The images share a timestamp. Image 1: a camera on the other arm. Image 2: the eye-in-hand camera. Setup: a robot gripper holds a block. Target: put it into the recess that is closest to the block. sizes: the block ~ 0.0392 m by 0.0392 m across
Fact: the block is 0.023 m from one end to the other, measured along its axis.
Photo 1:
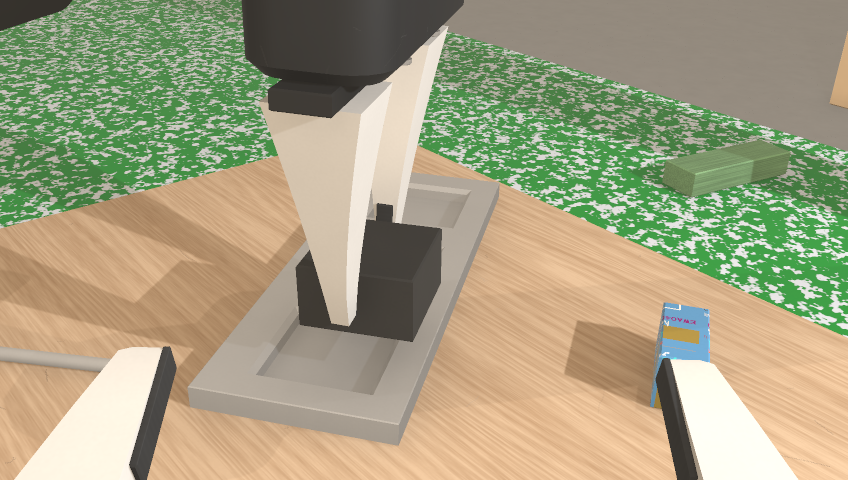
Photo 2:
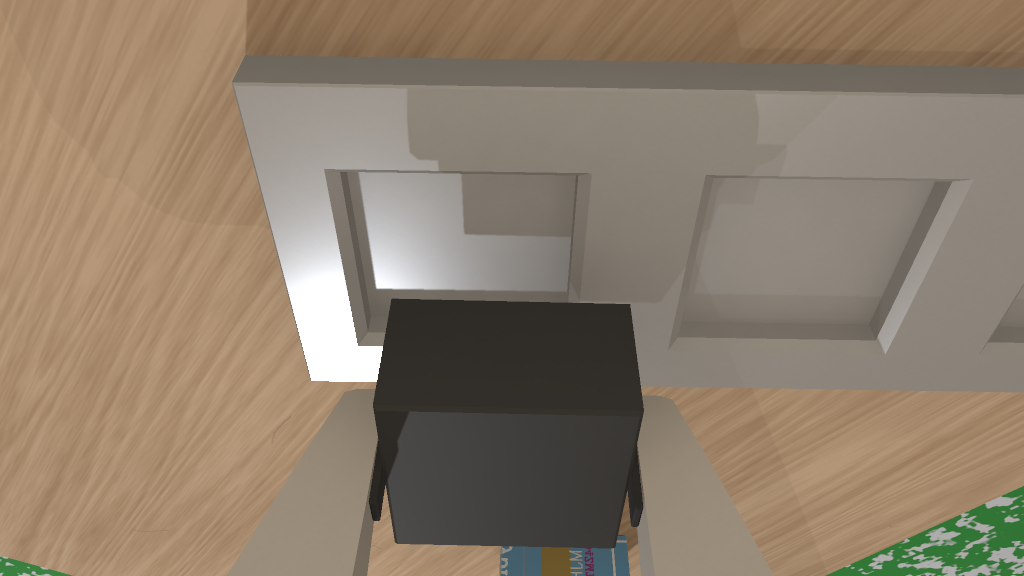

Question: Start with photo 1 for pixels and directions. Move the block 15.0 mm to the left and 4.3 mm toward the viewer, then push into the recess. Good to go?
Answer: Yes. It's already straight, so go ahead.
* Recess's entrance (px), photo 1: (331, 347)
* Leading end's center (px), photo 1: (373, 304)
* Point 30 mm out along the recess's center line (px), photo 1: (328, 272)
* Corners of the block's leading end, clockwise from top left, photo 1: (339, 271), (438, 285), (411, 341), (302, 325)
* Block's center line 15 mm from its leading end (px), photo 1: (372, 266)
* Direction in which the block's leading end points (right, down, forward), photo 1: [-0.01, 0.89, 0.46]
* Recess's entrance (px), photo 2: (462, 268)
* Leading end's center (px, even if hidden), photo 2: (509, 375)
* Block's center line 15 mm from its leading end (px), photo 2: (507, 444)
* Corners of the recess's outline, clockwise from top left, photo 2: (337, 179), (578, 182), (565, 342), (366, 339)
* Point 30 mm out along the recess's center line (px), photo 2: (451, 400)
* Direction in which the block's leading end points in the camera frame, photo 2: [0.01, -0.69, 0.73]
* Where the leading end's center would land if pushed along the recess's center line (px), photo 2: (510, 317)
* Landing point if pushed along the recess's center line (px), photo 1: (373, 339)
